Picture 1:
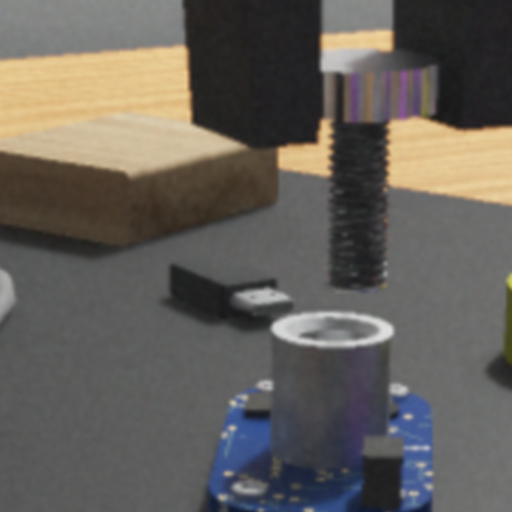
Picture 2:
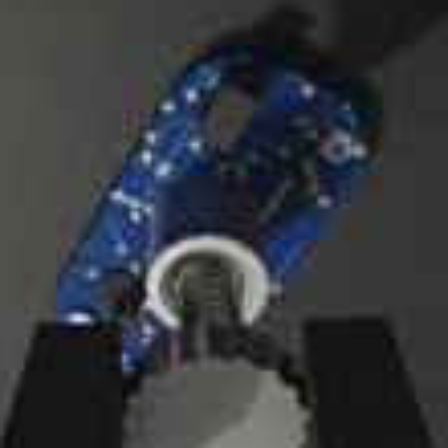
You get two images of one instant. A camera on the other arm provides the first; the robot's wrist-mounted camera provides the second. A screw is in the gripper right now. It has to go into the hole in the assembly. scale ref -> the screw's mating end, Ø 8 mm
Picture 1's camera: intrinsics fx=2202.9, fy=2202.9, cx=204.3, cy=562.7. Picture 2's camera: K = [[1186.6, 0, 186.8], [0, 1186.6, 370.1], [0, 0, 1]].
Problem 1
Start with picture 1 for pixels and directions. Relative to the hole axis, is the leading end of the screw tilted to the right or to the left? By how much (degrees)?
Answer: Right, 0.3°

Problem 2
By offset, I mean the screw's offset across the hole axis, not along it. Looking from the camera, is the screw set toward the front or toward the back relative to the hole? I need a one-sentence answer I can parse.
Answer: It is set toward the front.

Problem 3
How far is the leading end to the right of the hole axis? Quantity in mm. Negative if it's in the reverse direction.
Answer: 2.7

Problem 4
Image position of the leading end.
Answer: (355, 285)

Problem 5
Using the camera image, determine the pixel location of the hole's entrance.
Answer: (332, 329)

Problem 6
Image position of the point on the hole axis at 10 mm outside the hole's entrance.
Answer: (334, 252)

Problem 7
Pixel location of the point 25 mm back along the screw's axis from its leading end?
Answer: (360, 83)

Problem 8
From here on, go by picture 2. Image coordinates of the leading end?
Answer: (210, 278)

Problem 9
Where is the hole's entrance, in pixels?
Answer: (207, 288)

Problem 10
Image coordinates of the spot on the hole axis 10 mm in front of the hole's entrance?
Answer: (208, 335)

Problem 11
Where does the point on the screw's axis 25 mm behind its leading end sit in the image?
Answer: (213, 413)

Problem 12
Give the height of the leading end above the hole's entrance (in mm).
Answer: 7.2 mm

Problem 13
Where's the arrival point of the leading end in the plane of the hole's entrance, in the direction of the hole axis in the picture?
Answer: (210, 246)

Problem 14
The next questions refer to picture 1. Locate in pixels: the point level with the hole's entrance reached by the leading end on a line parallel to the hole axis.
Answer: (353, 341)
